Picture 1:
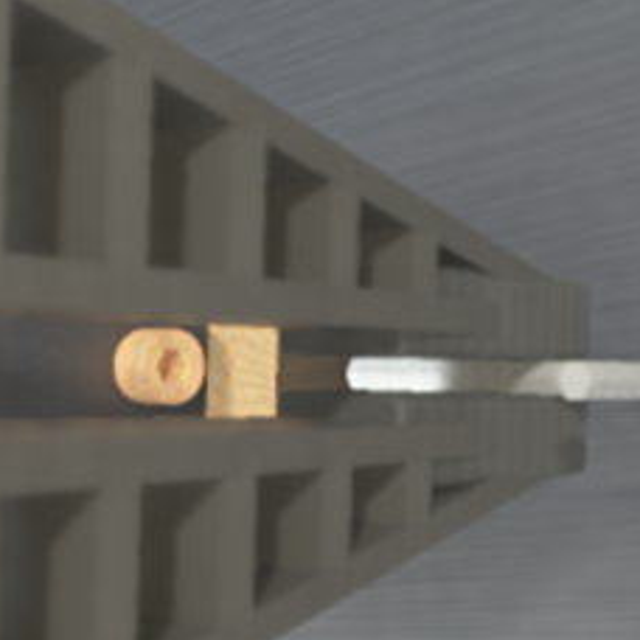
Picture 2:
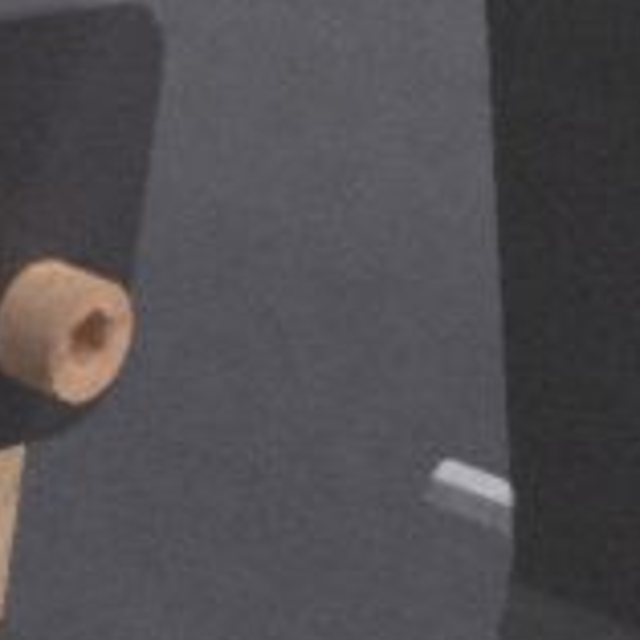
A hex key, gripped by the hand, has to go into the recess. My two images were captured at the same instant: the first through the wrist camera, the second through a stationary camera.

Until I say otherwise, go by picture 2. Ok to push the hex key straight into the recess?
Yes. It's lined up and straight, so guide it straight in.
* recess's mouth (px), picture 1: (174, 366)
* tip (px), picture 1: (357, 373)
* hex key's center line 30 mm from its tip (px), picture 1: (579, 378)
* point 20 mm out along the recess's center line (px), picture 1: (287, 370)
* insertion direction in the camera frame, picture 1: [-0.83, -0.02, 0.55]
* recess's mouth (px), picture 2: (90, 342)
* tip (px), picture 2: (440, 482)
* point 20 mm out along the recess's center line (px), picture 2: (311, 429)
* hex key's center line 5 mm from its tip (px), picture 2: (502, 507)
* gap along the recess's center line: 30.9 mm
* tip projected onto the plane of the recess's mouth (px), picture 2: (90, 344)
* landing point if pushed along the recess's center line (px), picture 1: (174, 366)
